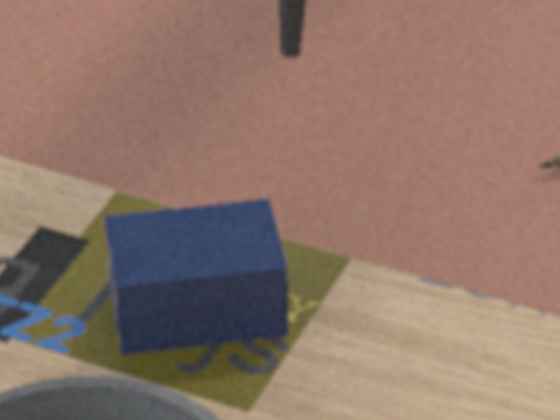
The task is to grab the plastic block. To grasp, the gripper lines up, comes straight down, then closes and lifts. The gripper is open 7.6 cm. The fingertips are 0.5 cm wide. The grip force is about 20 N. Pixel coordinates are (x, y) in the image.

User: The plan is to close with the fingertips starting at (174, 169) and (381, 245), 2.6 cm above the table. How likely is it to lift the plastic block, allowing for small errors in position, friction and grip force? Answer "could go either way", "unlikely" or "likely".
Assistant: unlikely
